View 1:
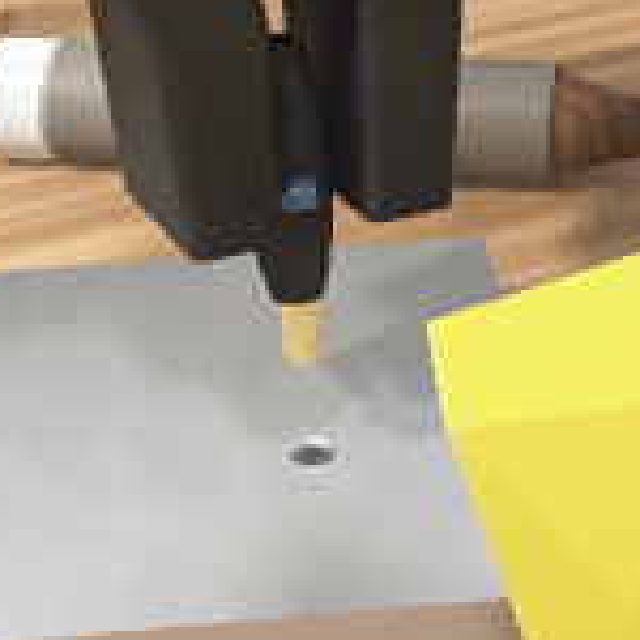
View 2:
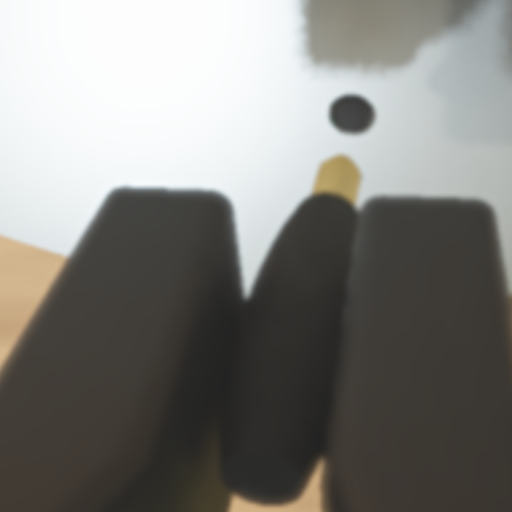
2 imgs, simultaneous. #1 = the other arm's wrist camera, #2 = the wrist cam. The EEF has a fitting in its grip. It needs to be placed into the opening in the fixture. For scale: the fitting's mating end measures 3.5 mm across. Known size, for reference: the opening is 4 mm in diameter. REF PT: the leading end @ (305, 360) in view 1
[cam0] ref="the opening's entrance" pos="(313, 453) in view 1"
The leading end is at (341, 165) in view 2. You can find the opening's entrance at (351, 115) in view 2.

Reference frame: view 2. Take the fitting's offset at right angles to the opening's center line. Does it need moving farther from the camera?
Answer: Yes.
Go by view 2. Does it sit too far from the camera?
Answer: No.
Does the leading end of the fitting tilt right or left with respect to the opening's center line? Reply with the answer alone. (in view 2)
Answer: right
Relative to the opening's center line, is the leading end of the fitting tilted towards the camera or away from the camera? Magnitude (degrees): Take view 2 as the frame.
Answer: 0°
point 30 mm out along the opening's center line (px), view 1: (296, 150)
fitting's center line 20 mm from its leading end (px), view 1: (283, 158)
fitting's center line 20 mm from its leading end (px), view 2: (296, 345)
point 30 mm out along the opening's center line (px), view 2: (306, 369)
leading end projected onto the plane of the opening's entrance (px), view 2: (352, 103)
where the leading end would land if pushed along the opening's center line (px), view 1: (310, 448)
